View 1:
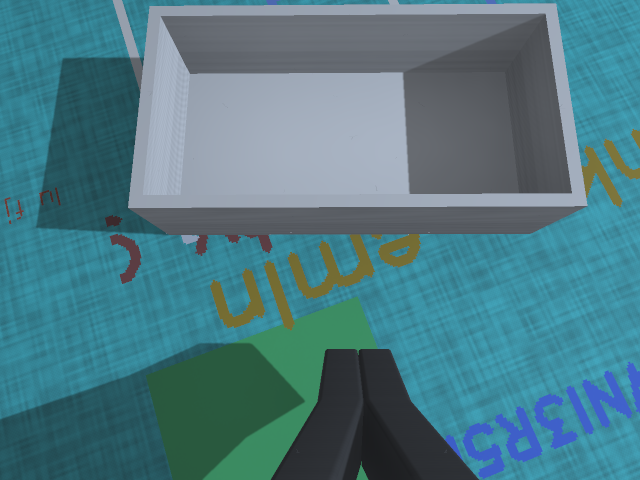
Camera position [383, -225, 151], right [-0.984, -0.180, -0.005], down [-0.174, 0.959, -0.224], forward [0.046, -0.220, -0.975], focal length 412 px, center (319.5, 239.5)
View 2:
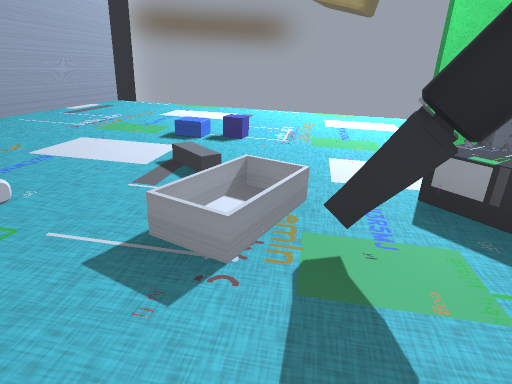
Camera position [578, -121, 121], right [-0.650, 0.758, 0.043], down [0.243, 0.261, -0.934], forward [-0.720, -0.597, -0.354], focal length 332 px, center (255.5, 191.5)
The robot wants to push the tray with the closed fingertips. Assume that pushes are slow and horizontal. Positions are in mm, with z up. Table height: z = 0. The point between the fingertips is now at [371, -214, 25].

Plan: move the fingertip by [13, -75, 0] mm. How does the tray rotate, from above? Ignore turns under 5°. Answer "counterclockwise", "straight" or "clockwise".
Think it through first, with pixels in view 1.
The push goes from [356, 381] to [353, 139].
In view 1, it goes mostly up.
The center of mass is at [350, 132]. Projected to the push's height, it's at [352, 114].
The push's line passes through the center of mass.
Pushing up, through the center of mass, slides it with almost no turn.
Answer: straight
